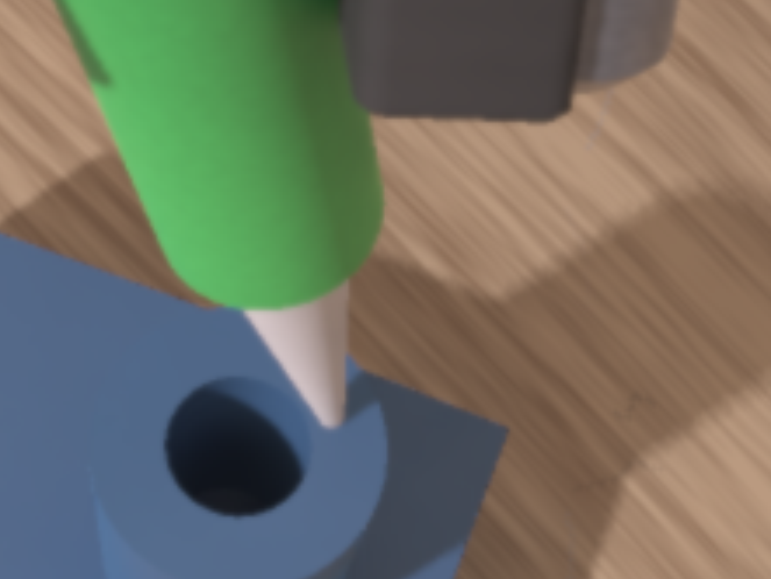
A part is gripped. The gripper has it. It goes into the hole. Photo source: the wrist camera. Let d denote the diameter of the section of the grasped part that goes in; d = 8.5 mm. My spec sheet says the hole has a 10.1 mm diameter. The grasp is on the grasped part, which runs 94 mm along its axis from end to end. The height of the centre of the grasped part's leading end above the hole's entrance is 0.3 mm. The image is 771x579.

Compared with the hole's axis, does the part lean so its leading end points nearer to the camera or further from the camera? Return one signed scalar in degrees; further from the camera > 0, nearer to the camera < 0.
-2
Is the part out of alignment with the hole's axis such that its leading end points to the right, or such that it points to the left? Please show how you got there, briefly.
Leading end at (331, 416)
30 mm back along its center line: (271, 211)
If it were straight, that would be at (382, 246)
The difference has a component of 115.7 px to the left
At about 18.77 px/mm, that's 115.7 / 18.77 = 6.2 mm
Its back end leans asin(6.2 / 30) = 12° that way, so its leading end points to the right
So: Right
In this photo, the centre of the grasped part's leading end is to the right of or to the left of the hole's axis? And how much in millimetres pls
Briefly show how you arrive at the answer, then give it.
Leading end at (331, 416), hole at (238, 446)
Gap along the axis ≈ 0.3 mm
Pushed straight in, it lands at (331, 417)
Its miss has a component of 85.0 px to the right
Scale that way ≈ 14.53 px/mm
Offset = 85.0 / 14.53 = 5.8 mm
So: Right, 5.8 mm
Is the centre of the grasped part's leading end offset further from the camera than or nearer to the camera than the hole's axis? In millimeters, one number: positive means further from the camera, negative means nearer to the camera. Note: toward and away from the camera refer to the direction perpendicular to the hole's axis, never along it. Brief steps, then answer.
Leading end at (331, 416), hole at (238, 446)
Gap along the axis ≈ 0.3 mm
Pushed straight in, it lands at (331, 417)
Its miss has a component of 47.8 px further from the camera
Scale that way ≈ 13.79 px/mm
Offset = 47.8 / 13.79 = 3.5 mm
So: 3.5
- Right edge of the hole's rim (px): (310, 462)
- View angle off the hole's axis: 17°
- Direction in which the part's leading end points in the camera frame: [0.19, 0.22, 0.96]
